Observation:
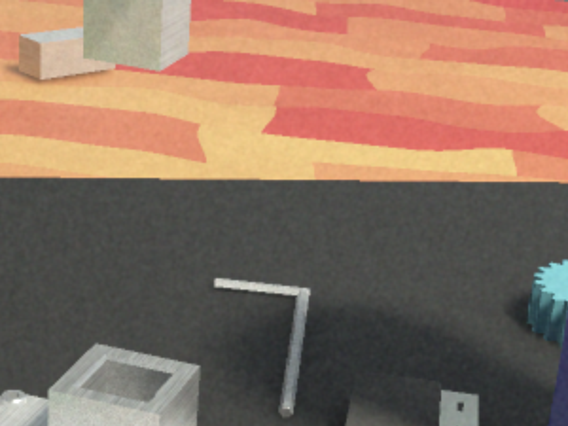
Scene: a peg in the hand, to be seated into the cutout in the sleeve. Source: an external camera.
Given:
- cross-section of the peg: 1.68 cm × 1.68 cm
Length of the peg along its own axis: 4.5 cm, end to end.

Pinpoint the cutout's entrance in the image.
(126,377)
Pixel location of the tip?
(136,55)
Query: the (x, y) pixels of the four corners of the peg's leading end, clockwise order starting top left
(83,58), (114,41), (188,53), (159,71)
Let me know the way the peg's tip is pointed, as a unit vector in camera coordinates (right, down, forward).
[-0.10, 0.86, 0.50]
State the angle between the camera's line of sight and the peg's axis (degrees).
76°
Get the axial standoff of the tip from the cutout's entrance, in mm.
76 mm
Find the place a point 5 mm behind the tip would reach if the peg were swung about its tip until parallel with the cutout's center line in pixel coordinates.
(137,31)
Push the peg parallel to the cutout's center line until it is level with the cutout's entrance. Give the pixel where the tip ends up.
(126,377)
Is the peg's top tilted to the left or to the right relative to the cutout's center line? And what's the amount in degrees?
0°
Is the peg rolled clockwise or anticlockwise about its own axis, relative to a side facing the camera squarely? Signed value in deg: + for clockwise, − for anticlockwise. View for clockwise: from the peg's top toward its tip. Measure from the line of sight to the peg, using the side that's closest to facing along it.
21
